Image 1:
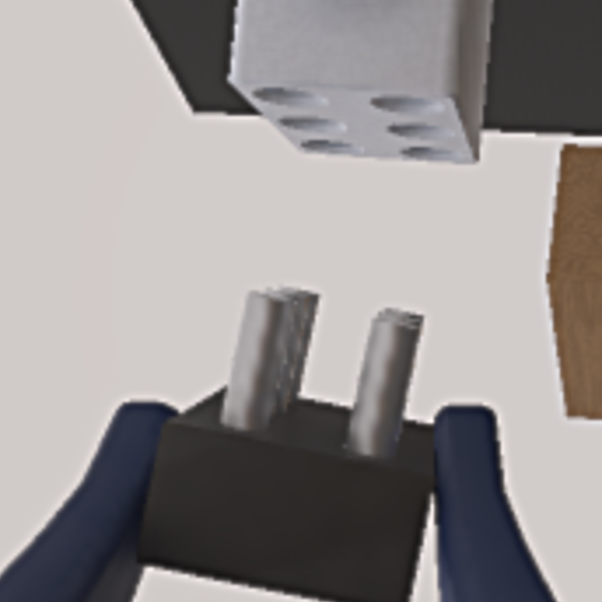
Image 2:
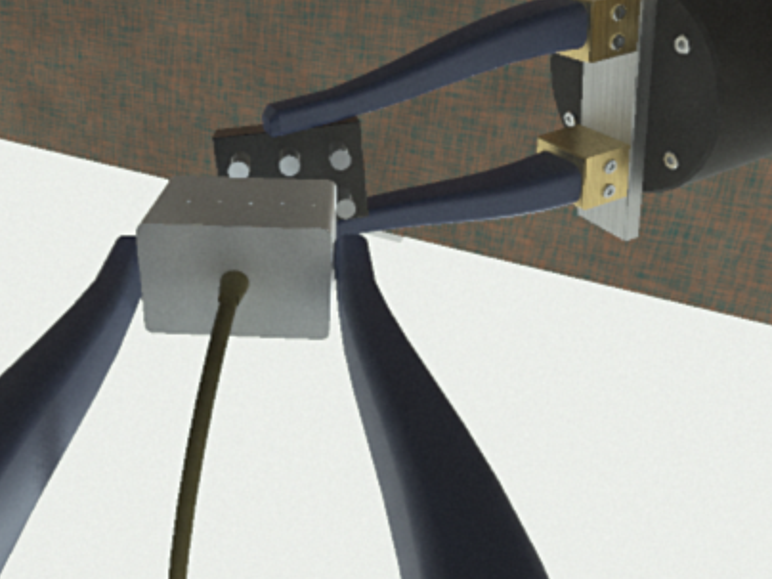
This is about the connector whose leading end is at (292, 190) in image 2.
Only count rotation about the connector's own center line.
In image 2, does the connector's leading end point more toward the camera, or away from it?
toward

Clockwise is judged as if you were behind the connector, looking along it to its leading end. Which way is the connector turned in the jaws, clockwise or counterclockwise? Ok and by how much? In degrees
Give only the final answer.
counterclockwise, 1.1°

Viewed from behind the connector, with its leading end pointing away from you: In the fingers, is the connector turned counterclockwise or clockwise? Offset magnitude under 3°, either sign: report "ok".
ok

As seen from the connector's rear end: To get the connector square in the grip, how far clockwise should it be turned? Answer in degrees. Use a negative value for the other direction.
+1.1
